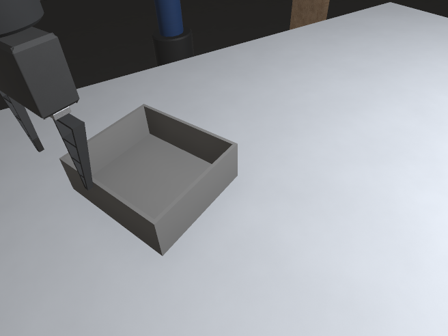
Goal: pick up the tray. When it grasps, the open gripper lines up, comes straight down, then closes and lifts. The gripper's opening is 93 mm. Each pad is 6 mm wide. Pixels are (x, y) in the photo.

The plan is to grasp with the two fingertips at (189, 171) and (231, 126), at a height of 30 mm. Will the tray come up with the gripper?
Yes.
